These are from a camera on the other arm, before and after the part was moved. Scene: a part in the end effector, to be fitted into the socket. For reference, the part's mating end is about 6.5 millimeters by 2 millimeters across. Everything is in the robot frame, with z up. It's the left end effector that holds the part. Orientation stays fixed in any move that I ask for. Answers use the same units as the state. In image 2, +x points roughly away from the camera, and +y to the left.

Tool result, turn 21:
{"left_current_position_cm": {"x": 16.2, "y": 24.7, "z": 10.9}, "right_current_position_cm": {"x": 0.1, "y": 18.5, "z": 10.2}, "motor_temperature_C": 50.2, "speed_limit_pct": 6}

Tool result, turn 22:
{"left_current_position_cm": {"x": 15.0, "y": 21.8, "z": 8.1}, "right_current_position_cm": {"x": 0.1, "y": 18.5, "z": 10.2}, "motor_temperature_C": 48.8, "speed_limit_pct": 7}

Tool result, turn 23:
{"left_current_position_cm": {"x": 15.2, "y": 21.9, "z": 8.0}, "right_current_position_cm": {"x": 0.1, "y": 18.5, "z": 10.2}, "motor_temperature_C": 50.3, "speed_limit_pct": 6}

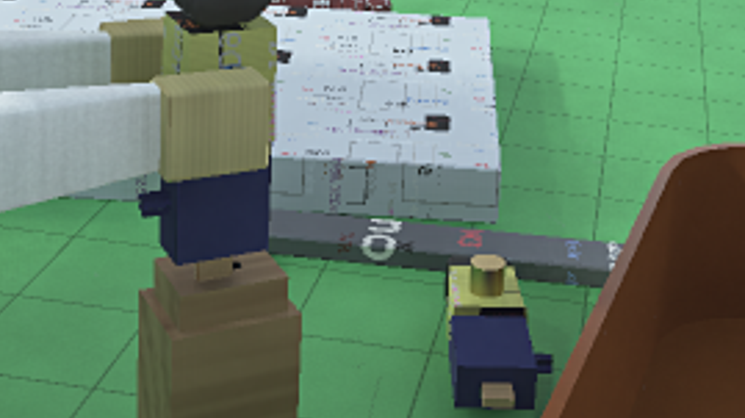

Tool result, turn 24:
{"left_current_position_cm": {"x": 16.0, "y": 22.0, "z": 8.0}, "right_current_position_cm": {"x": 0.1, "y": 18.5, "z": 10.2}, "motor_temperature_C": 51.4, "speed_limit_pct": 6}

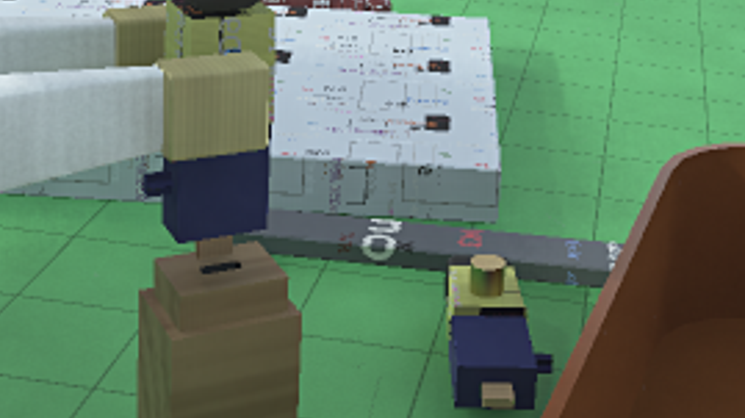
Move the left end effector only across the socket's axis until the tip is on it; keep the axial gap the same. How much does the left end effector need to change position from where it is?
{"x": -0.3, "y": -0.2, "z": 0.0}
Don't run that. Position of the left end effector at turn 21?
{"x": 16.2, "y": 24.7, "z": 10.9}
